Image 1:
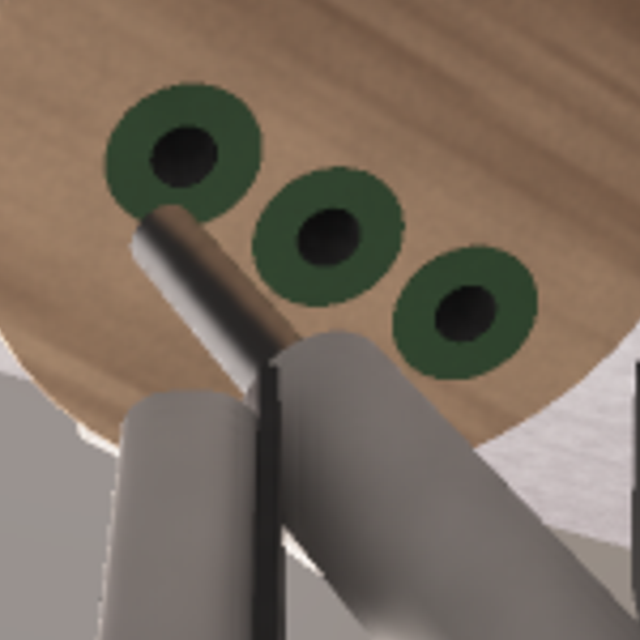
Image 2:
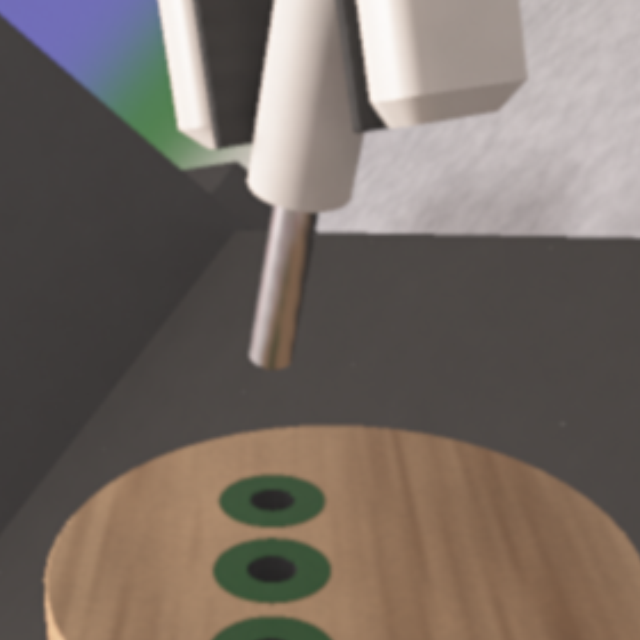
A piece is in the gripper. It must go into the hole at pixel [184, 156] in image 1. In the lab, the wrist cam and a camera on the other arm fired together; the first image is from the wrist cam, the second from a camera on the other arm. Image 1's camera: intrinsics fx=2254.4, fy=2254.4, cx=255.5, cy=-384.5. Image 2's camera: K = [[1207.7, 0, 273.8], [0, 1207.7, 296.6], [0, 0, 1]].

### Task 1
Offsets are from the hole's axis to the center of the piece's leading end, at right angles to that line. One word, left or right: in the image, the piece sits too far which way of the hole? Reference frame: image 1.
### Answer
left

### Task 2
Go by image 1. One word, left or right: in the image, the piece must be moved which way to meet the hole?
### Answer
right

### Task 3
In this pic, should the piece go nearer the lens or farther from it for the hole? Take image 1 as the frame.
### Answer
Farther

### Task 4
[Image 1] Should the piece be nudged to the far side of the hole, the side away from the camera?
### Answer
Yes

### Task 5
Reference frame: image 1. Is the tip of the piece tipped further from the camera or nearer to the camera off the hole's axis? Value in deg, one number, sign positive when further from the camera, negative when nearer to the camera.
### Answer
-4.3

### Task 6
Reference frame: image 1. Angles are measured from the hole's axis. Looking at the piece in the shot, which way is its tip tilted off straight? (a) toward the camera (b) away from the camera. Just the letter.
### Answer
a

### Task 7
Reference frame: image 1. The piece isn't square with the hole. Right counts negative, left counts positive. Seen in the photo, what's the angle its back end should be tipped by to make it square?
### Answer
13.5°

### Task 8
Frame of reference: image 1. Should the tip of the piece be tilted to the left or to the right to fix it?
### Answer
The tip should be tilted to the right.
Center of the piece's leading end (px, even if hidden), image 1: [159, 232]
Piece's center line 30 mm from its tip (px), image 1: [443, 564]
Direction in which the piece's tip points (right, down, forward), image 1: [-0.46, -0.26, 0.85]
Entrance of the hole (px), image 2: [272, 500]
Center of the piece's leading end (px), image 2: [269, 361]
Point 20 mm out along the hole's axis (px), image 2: [272, 296]
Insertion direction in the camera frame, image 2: [0.00, 0.94, 0.34]
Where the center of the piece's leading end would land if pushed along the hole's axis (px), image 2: [269, 476]
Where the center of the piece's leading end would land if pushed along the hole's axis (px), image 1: [122, 127]

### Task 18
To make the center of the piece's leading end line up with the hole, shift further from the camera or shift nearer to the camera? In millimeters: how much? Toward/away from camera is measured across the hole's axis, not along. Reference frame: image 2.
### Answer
Nearer, 4.5 mm

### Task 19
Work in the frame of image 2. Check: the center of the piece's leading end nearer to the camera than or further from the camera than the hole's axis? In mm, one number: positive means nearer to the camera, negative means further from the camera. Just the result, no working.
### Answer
-4.5

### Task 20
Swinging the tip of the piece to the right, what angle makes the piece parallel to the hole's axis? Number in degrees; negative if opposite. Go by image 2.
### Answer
+8.3

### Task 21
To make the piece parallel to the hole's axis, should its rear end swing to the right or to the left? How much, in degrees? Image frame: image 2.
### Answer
Left, 8.3 degrees
